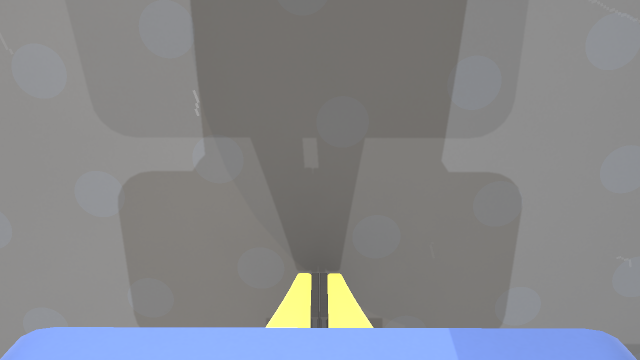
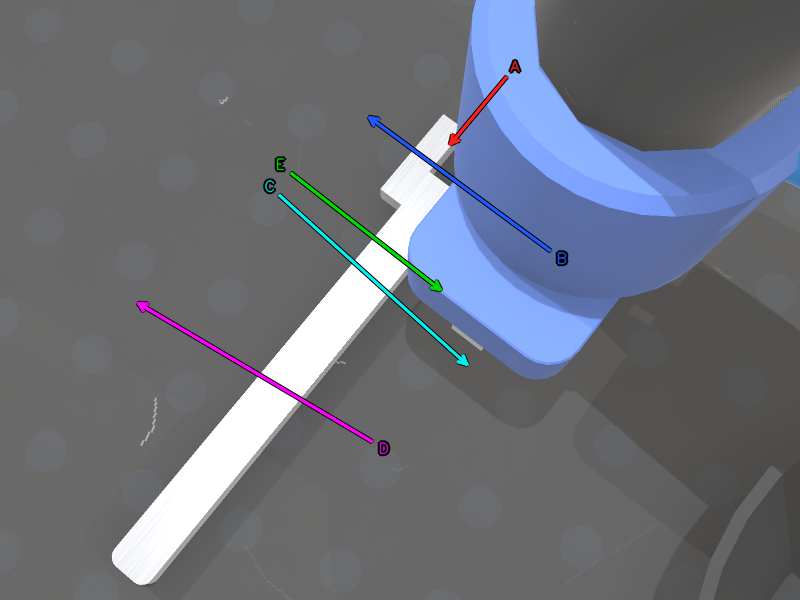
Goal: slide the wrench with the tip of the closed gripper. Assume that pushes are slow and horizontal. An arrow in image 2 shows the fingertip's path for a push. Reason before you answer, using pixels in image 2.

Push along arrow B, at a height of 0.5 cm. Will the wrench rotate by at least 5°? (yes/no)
Center of mass: [330, 329]
Path: [549, 250] to [369, 117]
Looking along the push, its line passes 6.8 cm right of the center of mass.
Pushing on the right turns it counterclockwise.
Answer: yes
